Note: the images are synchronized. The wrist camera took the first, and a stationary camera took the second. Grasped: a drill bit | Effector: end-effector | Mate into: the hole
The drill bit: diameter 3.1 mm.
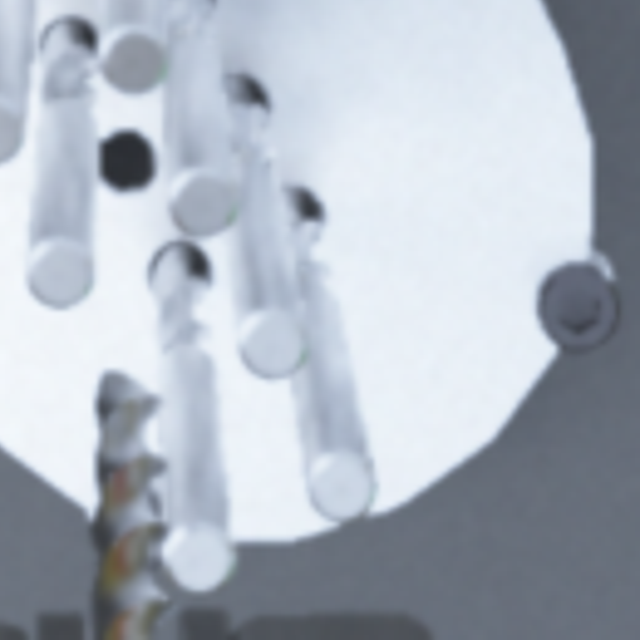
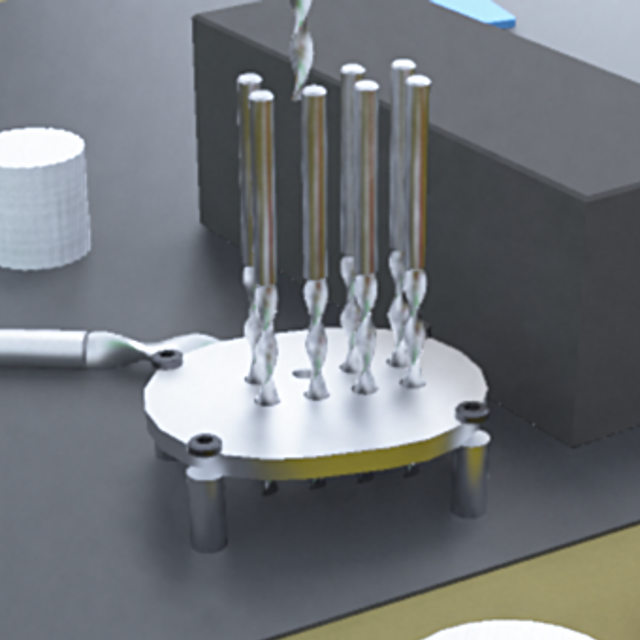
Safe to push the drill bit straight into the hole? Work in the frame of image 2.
Yes. It's lined up and straight, so slide it straight in.
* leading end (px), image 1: (129, 393)
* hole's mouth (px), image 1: (125, 162)
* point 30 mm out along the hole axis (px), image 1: (128, 325)
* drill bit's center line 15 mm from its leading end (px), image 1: (131, 512)
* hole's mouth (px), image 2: (304, 373)
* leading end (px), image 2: (301, 97)
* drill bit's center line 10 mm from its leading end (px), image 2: (300, 22)
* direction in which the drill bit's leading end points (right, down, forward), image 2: [0.02, 0.86, 0.51]
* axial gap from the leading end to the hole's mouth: 40.1 mm
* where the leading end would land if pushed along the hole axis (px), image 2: (305, 373)
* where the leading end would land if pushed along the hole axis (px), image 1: (125, 161)
